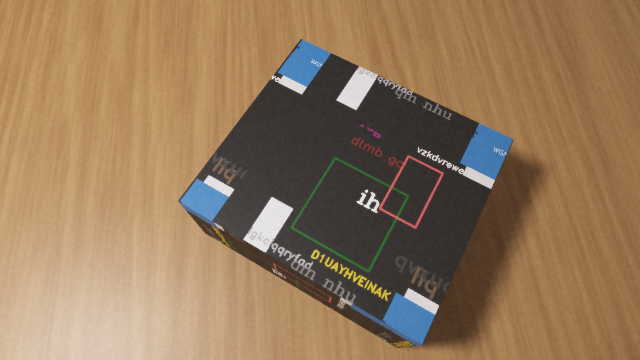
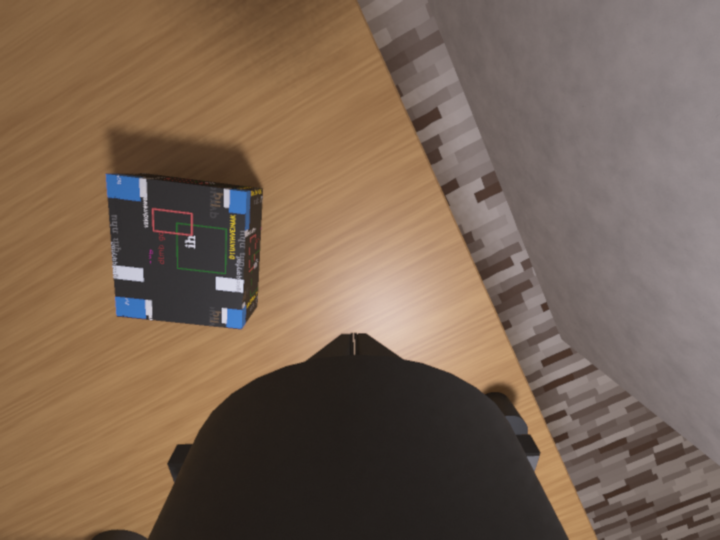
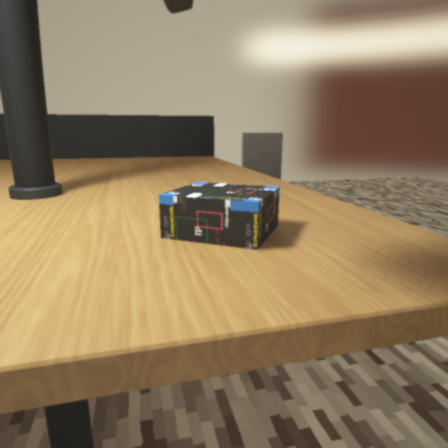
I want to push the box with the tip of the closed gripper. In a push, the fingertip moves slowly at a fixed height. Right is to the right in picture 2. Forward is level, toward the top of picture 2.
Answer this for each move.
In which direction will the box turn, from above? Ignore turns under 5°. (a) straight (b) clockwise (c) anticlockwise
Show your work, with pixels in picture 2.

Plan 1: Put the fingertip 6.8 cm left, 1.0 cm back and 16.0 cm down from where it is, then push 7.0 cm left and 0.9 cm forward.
Center of mass: (192, 249)
Path: (270, 263) to (184, 253)
Looking along the push, its line passes 0.2 cm right of the center of mass.
That leaves almost no lever to turn it.
Answer: a
